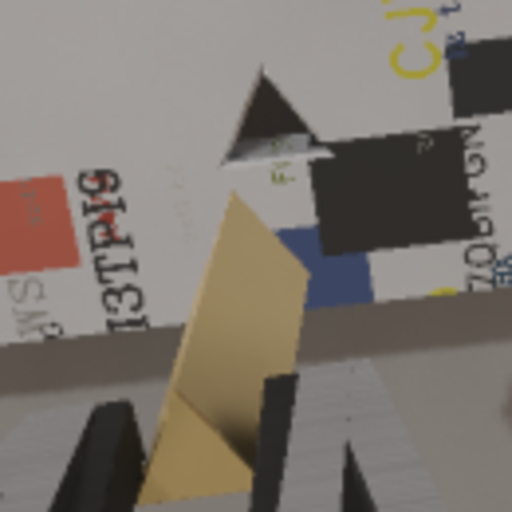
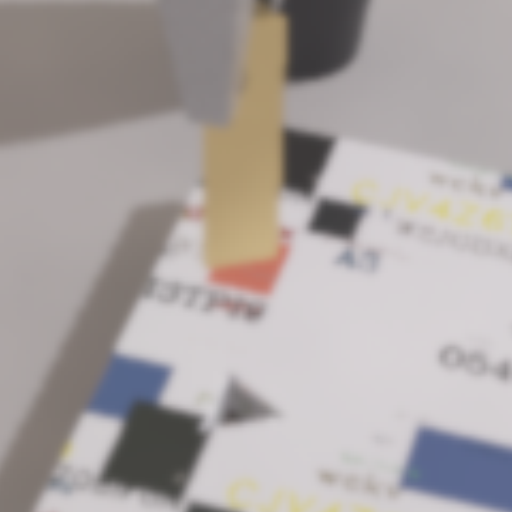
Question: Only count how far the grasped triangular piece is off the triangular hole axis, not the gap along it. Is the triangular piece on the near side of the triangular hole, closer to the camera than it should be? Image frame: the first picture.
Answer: No
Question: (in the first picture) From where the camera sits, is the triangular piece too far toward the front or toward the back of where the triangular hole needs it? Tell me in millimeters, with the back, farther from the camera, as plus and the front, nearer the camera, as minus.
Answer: +0.8 mm
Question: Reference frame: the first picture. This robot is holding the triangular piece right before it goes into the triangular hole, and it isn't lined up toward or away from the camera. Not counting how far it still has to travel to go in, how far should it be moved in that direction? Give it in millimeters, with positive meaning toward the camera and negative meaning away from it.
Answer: +0.8 mm
